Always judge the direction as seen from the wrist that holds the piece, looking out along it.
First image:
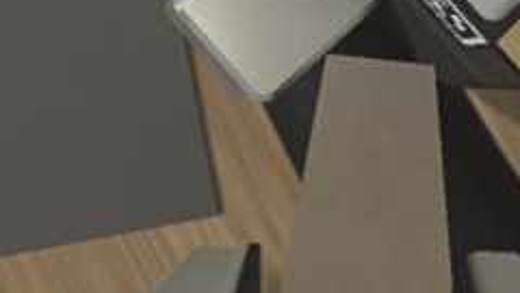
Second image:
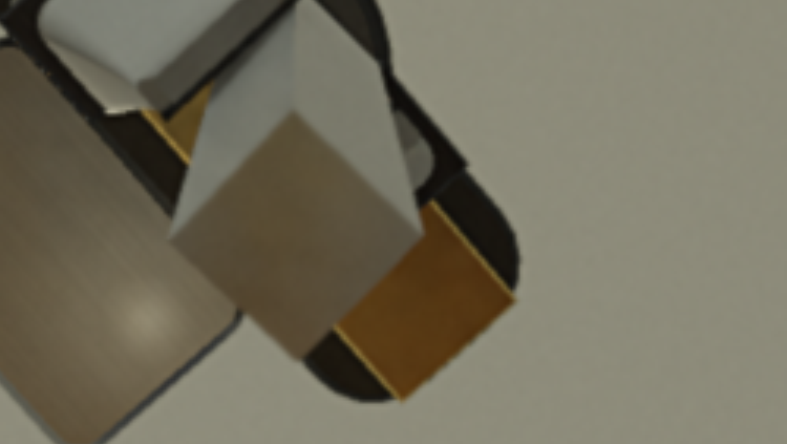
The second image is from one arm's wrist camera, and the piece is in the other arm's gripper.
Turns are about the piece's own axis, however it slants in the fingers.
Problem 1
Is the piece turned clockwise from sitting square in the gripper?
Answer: yes
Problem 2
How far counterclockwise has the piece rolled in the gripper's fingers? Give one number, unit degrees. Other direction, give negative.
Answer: -5
